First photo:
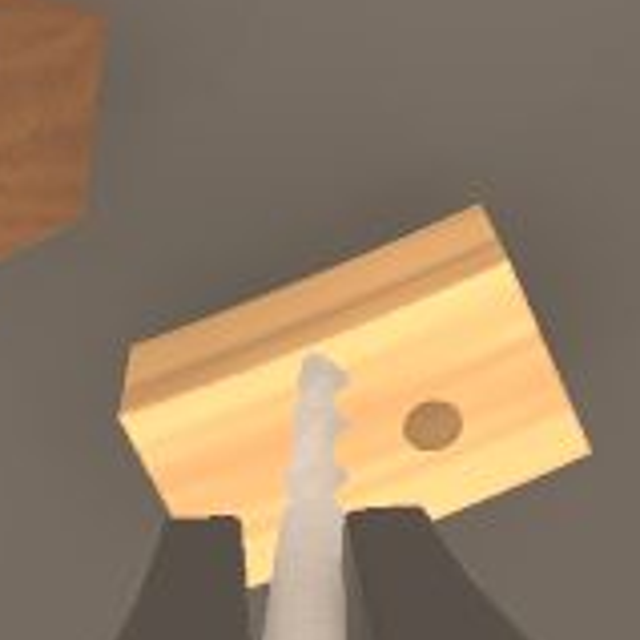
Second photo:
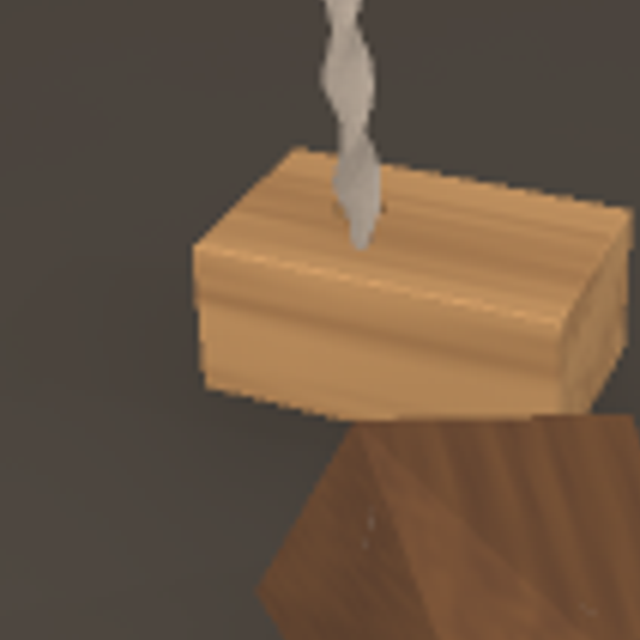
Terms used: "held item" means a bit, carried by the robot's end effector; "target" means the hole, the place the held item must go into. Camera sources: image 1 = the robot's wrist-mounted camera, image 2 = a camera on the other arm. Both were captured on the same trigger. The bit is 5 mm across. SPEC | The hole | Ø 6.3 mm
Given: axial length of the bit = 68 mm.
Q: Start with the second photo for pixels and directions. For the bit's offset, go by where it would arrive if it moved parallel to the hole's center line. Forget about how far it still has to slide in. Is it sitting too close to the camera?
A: Yes
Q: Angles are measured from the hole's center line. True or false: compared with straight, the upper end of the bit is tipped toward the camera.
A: True
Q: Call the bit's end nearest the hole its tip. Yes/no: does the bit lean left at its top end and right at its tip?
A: yes
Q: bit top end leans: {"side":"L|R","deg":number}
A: {"side":"L","deg":3}
